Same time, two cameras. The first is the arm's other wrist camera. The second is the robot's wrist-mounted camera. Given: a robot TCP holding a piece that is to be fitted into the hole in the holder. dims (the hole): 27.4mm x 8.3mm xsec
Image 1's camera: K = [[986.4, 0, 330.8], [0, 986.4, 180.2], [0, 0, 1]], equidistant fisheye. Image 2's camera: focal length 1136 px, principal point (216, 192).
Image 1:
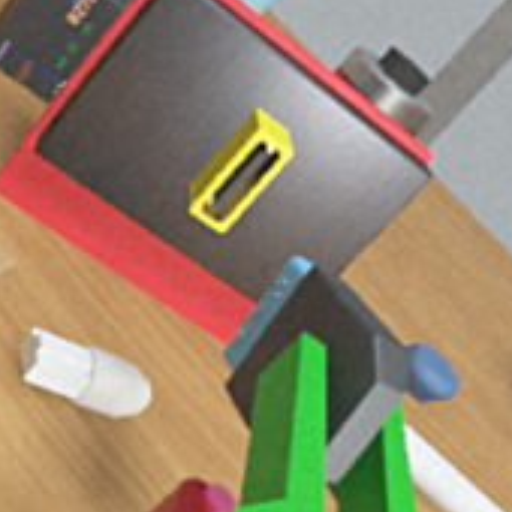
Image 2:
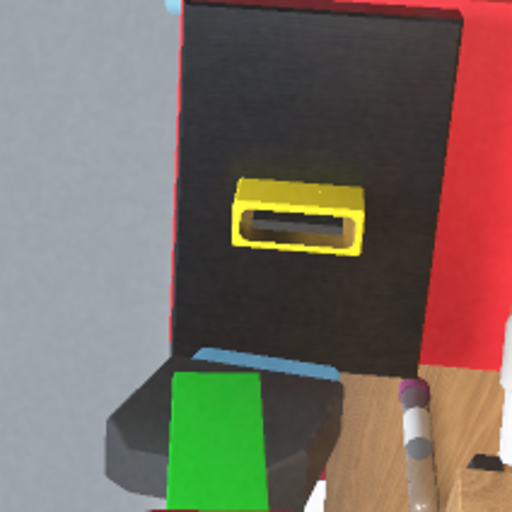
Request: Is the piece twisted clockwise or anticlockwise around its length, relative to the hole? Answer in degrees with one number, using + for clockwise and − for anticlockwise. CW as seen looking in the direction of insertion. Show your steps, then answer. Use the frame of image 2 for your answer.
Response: Across its tip, its midline runs from (196, 365) to (340, 388)
Matched to the hole, that would run from (196, 363) to (340, 390)
So it's rolled about 2° anticlockwise
=> -2
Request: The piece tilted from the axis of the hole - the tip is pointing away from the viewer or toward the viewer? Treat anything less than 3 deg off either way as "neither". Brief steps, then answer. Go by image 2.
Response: Tip at (267, 376)
10 mm back along its center line: (252, 396)
If it were straight, that would be at (263, 406)
The difference has a component of 7.8 px toward the viewer
At about 5.01 px/mm, that's 7.8 / 5.01 = 1.6 mm
Its rear end leans asin(1.6 / 10) = 9° that way, so its tip points away from the viewer
=> away
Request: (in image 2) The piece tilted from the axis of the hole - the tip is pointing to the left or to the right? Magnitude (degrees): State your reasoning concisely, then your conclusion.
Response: Tip at (267, 376)
10 mm back along its center line: (252, 396)
If it were straight, that would be at (263, 406)
The difference has a component of 12.0 px to the left
At about 5.83 px/mm, that's 12.0 / 5.83 = 2.1 mm
Its rear end leans asin(2.1 / 10) = 12° that way, so its tip points to the right
=> right, 12 deg
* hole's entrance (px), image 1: (240, 182)
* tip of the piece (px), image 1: (269, 313)
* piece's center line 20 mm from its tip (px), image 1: (304, 362)
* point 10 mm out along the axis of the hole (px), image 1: (243, 198)
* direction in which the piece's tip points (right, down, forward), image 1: [-0.38, -0.35, 0.85]
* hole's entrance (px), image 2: (297, 228)
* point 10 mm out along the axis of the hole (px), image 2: (295, 246)
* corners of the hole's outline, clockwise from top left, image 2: (240, 207), (357, 217), (354, 249), (238, 240)
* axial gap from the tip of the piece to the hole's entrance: 68.1 mm
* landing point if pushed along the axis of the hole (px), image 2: (284, 227)
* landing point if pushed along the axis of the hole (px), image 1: (248, 174)
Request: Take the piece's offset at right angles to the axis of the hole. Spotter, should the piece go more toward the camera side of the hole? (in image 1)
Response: No
